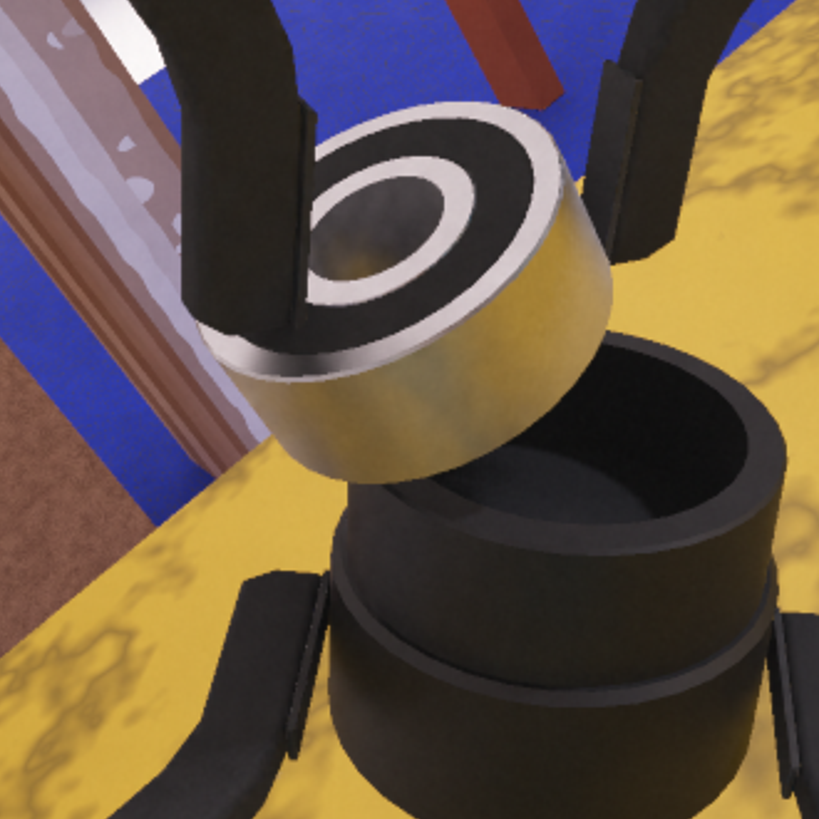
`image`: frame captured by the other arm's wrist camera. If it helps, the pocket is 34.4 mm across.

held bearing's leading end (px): [435, 331]
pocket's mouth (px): [570, 420]
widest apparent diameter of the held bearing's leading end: 376 px
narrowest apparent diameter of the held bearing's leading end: 236 px
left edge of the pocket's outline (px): [391, 406]
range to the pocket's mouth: 12.8 cm
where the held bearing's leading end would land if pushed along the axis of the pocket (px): [430, 420]
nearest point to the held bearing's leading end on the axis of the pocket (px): [579, 333]
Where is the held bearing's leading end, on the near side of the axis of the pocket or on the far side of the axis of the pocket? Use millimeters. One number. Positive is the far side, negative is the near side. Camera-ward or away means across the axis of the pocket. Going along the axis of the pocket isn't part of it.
-2
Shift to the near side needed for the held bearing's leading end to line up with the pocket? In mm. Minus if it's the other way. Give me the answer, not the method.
-2
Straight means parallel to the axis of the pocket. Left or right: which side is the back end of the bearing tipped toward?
Left
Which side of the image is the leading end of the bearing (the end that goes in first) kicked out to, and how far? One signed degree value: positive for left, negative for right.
-24.2°
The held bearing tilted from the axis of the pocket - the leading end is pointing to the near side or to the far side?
far side
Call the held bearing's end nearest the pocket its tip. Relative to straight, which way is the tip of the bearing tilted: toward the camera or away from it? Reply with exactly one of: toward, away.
away
